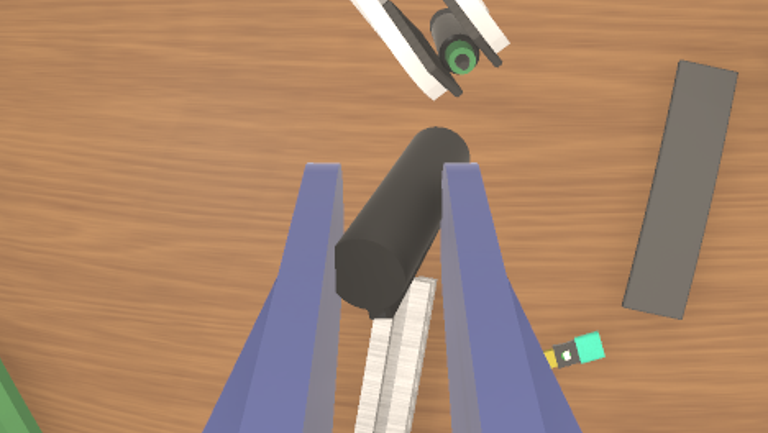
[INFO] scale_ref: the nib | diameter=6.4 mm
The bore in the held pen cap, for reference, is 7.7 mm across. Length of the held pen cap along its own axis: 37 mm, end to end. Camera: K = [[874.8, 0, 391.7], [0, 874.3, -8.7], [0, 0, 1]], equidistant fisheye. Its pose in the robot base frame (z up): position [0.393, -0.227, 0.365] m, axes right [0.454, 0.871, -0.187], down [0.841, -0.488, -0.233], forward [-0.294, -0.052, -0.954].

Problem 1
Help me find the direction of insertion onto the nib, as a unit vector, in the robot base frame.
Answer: [-0.38, 0.00, -0.92]

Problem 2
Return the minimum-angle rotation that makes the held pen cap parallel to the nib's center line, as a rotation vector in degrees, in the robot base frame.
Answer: [-16, 2, 7]

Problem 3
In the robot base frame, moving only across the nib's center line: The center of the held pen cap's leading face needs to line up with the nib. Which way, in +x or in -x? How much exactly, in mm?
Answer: 0.1 mm -x

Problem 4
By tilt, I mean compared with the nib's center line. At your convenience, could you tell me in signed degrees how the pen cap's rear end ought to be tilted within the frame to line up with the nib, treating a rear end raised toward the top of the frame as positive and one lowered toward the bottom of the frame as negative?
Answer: +6°

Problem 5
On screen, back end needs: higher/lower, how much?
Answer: Higher, 6°

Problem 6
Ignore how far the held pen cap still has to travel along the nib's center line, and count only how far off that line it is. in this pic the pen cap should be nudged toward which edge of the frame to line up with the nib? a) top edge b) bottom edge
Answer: a

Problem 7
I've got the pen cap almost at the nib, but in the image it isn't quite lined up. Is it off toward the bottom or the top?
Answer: bottom

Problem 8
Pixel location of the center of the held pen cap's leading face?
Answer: (439, 155)

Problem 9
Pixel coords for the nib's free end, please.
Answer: (464, 65)

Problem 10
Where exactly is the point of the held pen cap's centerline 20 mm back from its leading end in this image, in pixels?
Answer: (404, 212)

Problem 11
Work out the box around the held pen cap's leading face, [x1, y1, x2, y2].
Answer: [409, 126, 470, 183]

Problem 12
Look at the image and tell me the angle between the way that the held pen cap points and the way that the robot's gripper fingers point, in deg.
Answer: 17

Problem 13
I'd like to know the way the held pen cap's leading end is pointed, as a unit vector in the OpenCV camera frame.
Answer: [0.28, -0.21, 0.94]

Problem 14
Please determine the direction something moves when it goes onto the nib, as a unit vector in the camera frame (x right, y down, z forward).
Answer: [0.00, -0.11, 0.99]

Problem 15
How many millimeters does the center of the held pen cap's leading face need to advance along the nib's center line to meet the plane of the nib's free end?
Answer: Unclear from nearly end-on: roughly 40 to 59 mm. A side view would help.

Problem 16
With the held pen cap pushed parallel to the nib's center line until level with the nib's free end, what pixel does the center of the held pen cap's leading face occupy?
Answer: (427, 86)

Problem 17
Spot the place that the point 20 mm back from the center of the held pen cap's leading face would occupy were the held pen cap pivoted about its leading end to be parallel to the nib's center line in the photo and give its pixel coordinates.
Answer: (447, 199)

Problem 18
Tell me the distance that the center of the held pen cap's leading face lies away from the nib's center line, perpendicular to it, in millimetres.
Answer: 8.8

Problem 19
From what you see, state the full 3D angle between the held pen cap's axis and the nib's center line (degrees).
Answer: 18
